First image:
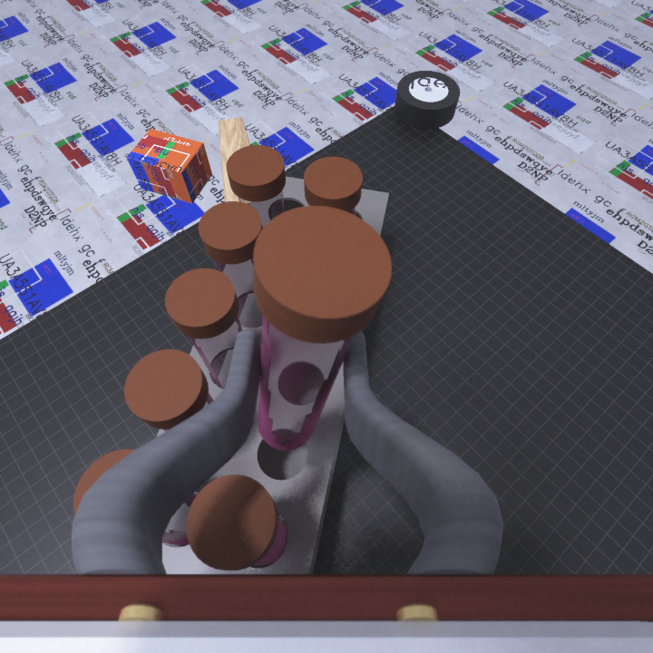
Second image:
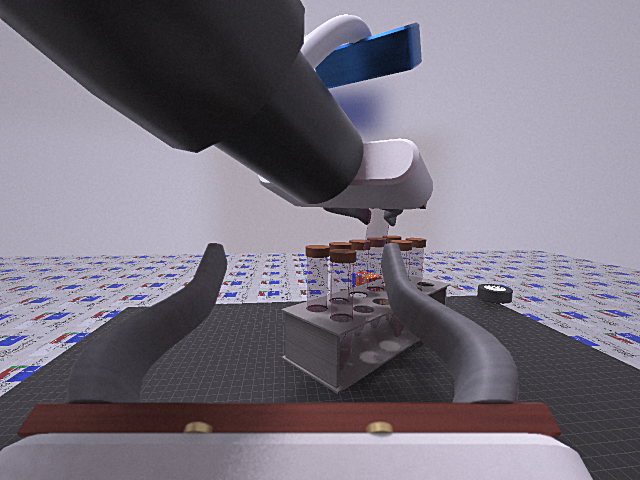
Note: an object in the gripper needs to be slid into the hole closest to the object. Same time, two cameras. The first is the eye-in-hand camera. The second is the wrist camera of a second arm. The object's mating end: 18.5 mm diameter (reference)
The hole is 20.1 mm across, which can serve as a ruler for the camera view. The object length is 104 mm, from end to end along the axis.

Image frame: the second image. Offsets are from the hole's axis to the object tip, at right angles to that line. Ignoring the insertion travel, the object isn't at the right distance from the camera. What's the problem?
It's too far from the camera.
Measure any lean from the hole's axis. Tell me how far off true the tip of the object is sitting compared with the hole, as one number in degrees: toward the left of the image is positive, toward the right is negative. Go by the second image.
8°
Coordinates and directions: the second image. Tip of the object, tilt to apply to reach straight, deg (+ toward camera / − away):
3°
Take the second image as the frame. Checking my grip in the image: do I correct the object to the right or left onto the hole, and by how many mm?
Left, 2.4 mm
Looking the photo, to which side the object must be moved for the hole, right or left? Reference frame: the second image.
Left
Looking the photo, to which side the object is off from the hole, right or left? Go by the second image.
Right
